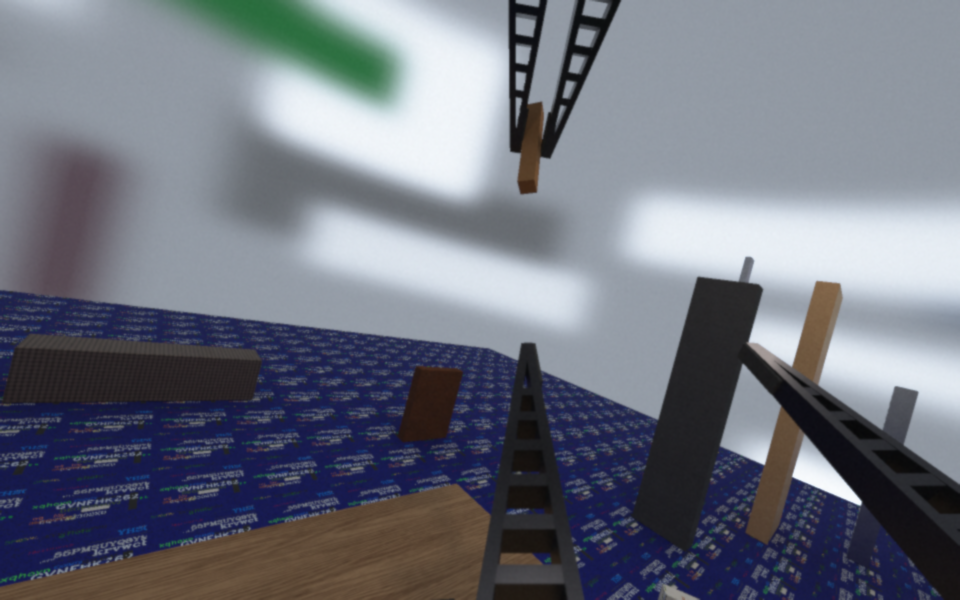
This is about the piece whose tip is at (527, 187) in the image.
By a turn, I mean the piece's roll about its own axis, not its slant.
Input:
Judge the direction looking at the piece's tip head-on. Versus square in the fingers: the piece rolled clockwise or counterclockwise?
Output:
counterclockwise

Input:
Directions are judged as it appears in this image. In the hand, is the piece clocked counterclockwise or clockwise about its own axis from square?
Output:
counterclockwise

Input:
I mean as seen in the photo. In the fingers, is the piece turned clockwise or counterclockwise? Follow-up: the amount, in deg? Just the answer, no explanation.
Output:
22° counterclockwise

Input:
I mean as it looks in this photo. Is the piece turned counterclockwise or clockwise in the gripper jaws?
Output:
counterclockwise
